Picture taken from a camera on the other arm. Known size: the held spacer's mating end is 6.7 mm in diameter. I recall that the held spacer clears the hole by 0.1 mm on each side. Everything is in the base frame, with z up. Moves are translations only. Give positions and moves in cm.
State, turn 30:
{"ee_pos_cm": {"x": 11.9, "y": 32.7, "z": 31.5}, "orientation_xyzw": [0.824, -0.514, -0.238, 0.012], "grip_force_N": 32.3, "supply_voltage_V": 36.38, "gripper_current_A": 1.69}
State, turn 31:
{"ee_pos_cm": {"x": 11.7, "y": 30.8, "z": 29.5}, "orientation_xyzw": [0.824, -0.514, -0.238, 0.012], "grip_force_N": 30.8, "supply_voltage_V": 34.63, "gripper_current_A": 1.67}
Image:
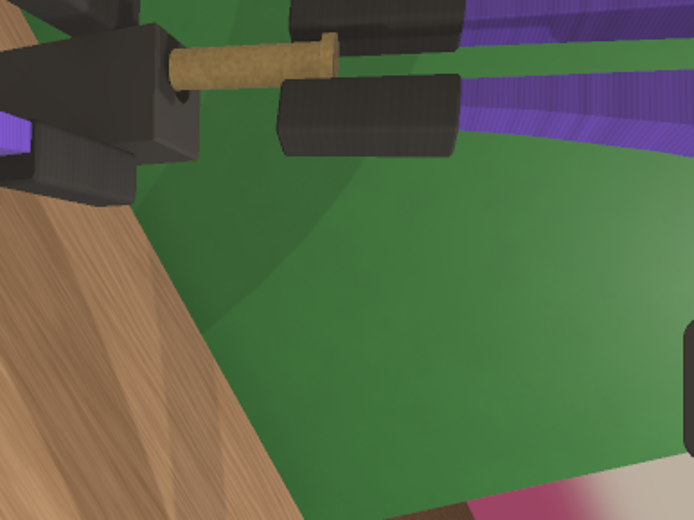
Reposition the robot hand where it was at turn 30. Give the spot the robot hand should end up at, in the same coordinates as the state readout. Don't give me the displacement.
{"x": 11.9, "y": 32.7, "z": 31.5}
